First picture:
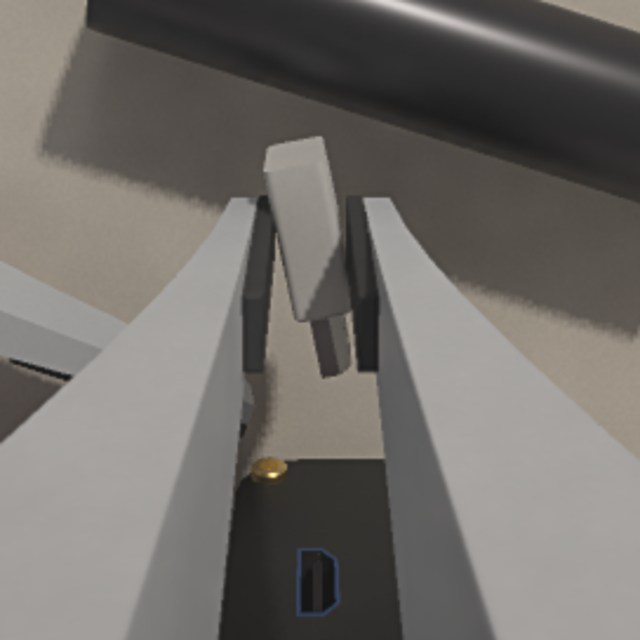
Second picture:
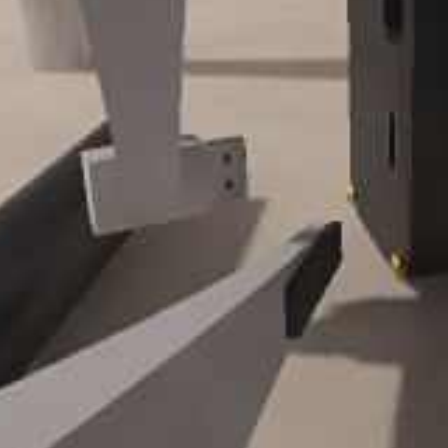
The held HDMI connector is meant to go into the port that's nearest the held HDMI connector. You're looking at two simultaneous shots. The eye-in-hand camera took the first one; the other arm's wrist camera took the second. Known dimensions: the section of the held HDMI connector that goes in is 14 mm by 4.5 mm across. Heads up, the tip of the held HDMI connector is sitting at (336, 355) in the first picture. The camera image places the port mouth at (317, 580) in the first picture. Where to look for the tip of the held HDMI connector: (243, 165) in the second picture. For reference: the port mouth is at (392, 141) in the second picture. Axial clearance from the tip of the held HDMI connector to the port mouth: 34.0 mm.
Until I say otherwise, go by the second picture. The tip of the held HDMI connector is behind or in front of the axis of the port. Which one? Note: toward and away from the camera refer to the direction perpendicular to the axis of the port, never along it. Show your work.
The second picture: tip at (243, 165), port at (392, 141)
The first picture: tip at (336, 355), port at (317, 580)
Let g be the gap along the axis, d the offset away from the second picture's camera, and s the offset downward in the second picture
s ≈ 1.5 mm
In the second picture it looks 33.6 mm out along the axis: 0.96 g + 0.29 d = 33.6
In the first picture it looks 2.7 mm across the axis (right is positive): 0.93 d - 0.37 s = 2.7
Solving: g = 33.9 mm, d = 3.5 mm
Answer: Behind
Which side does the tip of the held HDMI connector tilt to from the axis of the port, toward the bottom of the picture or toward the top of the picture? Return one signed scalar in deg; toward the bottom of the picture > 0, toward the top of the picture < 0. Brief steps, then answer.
Tip at (243, 165)
30 mm back along its center line: (95, 192)
If it were straight, that would be at (94, 181)
The difference has a component of 10.3 px toward the bottom of the picture
At about 4.87 px/mm, that's 10.3 / 4.87 = 2.1 mm
Its back end leans asin(2.1 / 30) = 4° that way, so its tip points toward the top of the picture
Answer: -4
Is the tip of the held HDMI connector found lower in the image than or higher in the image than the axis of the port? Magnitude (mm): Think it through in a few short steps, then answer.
Tip at (243, 165), port at (392, 141)
Gap along the axis ≈ 34.0 mm
Pushed straight in, it lands at (388, 148)
Its miss has a component of 6.3 px toward the bottom of the picture
Scale that way ≈ 4.12 px/mm
Offset = 6.3 / 4.12 = 1.5 mm
Answer: Lower, 1.5 mm
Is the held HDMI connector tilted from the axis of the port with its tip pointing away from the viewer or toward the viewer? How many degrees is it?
Away, 11°
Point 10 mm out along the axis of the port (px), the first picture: (317, 518)
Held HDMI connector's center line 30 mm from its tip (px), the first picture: (296, 161)
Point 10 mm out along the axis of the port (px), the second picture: (351, 146)
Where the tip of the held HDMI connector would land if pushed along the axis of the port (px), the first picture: (335, 569)
